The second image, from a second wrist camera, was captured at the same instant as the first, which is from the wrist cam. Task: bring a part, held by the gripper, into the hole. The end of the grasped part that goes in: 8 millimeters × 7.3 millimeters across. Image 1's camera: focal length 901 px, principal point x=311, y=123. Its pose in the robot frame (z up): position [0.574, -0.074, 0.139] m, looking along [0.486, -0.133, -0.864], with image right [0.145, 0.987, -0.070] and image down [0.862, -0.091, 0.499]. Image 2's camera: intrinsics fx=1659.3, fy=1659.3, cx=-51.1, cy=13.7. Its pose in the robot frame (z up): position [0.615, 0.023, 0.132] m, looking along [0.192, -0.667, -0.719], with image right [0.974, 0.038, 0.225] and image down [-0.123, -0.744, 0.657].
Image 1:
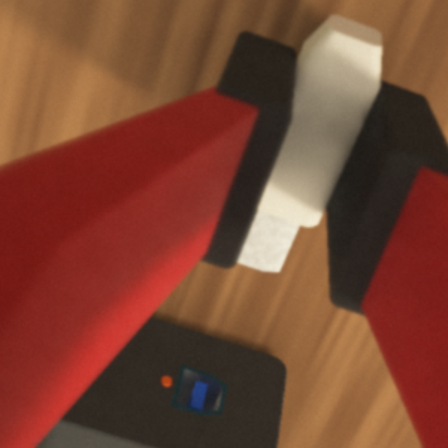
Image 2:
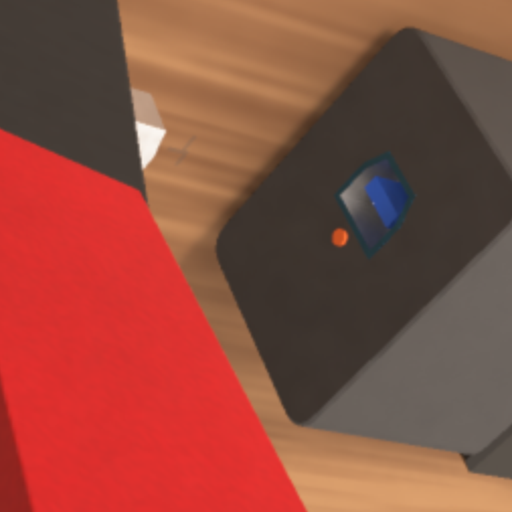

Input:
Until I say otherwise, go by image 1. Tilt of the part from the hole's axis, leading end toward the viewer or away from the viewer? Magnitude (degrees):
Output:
toward, 2°
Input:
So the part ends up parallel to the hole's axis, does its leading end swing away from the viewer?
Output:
yes
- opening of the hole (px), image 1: x=200, y=392
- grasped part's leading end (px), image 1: x=260, y=256
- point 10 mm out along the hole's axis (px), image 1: x=215, y=357
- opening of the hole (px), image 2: x=376, y=200
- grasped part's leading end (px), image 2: x=140, y=135
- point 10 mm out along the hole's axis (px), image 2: x=314, y=183
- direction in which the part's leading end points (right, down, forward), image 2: [0.85, 0.27, 0.46]
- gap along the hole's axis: 35.8 mm
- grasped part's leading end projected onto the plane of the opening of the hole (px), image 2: x=377, y=198
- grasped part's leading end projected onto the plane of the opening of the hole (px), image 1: x=201, y=392
